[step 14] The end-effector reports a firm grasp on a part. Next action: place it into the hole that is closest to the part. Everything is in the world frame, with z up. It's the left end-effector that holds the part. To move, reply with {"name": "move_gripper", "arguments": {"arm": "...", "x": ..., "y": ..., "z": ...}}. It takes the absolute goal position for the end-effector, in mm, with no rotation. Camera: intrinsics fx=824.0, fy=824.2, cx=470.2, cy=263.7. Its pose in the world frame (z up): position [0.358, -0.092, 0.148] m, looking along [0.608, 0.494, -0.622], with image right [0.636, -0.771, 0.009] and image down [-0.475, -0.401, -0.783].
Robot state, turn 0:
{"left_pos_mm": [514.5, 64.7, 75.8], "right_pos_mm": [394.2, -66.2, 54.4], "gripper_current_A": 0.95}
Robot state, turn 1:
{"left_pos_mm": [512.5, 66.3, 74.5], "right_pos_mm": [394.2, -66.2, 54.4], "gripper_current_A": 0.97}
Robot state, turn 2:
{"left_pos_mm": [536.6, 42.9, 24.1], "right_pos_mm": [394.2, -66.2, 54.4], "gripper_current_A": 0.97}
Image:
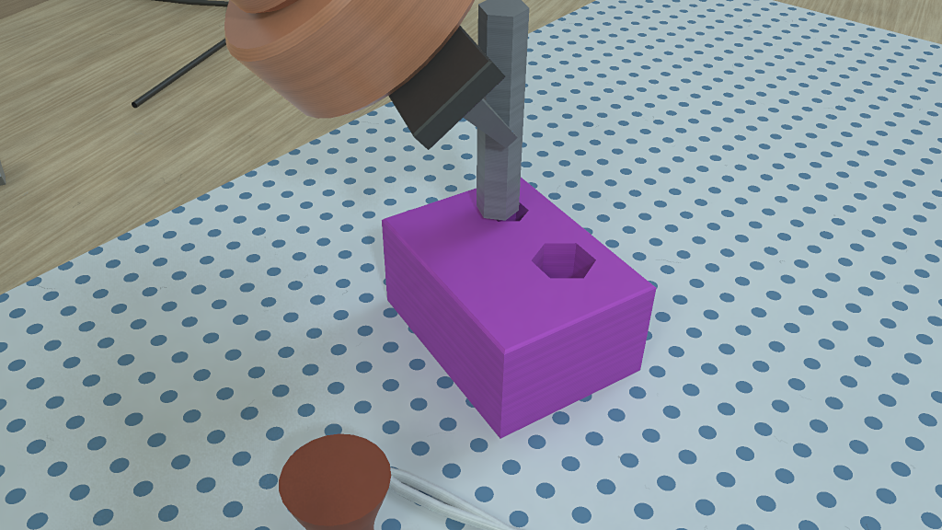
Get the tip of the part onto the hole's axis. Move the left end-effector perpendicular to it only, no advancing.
{"name": "move_gripper", "arguments": {"arm": "left", "x": 540.4, "y": 41.6, "z": 24.1}}

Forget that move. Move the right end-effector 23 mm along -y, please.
{"name": "move_gripper", "arguments": {"arm": "right", "x": 394.2, "y": -89.2, "z": 54.4}}
